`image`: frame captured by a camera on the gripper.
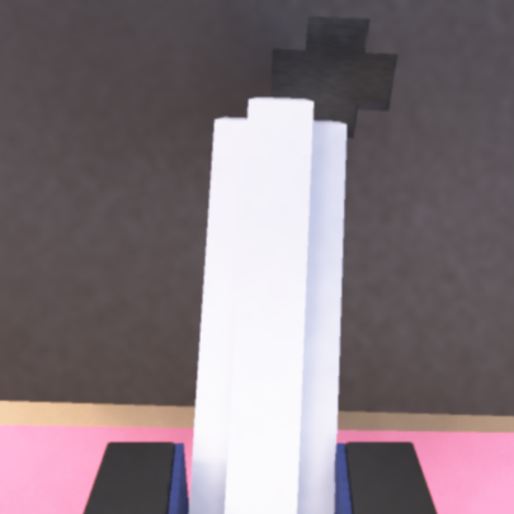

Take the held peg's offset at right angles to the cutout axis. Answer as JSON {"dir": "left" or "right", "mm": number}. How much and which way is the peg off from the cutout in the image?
{"dir": "left", "mm": 7}
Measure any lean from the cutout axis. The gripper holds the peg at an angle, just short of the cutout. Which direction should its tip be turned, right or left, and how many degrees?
Left, 5 degrees
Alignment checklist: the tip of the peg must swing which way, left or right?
left
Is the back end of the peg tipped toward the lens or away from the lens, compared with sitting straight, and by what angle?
Away from the lens, 27°
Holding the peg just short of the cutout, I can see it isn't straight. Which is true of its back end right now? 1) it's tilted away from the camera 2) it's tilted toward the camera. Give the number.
1
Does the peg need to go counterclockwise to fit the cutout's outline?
No
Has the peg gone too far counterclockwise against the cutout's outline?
Yes
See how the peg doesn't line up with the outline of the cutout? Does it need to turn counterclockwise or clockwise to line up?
clockwise
